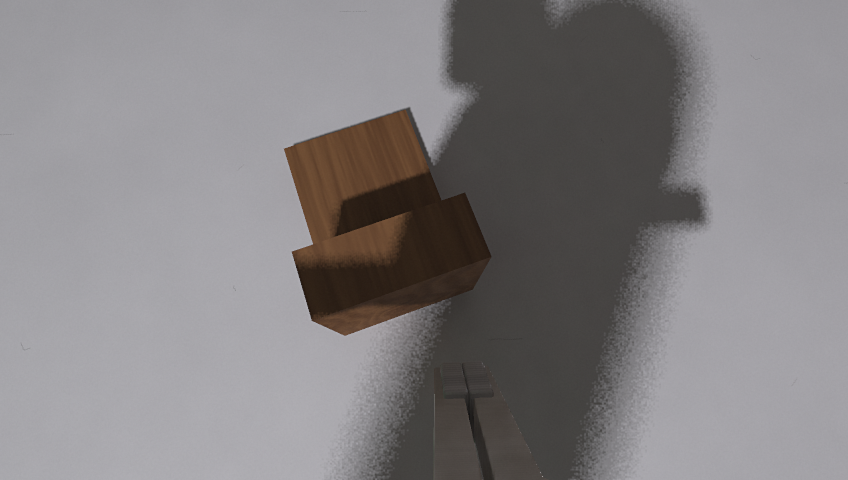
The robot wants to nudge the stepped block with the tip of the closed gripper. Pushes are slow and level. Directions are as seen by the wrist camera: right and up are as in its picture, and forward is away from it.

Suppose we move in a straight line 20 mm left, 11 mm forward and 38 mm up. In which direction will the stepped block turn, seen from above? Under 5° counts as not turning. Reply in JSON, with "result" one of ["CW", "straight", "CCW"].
{"result": "straight"}
